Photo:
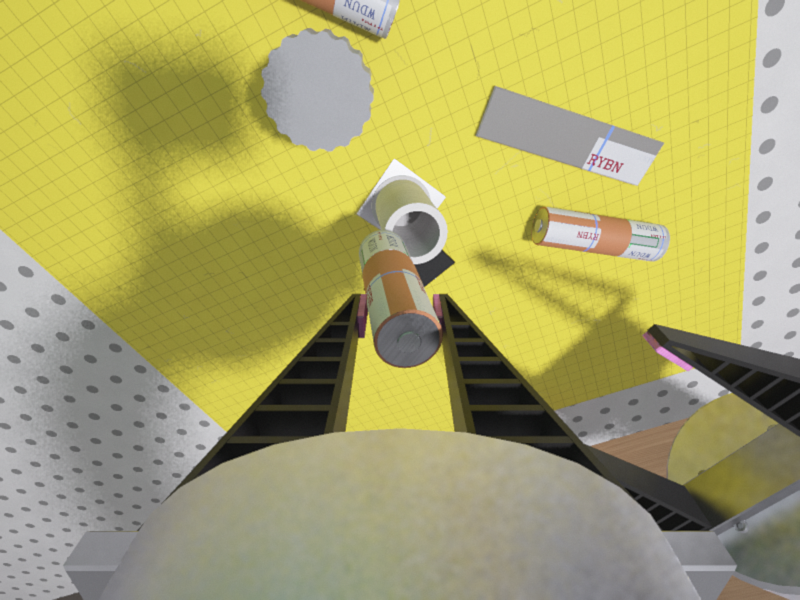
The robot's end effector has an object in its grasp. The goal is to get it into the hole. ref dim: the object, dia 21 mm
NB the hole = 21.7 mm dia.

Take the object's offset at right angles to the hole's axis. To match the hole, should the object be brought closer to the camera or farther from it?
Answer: Closer
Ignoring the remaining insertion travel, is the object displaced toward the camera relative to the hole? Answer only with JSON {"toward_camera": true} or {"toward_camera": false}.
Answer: {"toward_camera": false}
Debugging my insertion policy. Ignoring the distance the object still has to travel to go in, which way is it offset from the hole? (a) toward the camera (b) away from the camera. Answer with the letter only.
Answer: b
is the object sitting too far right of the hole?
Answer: no
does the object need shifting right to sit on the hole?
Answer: yes
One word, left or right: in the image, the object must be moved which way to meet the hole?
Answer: right
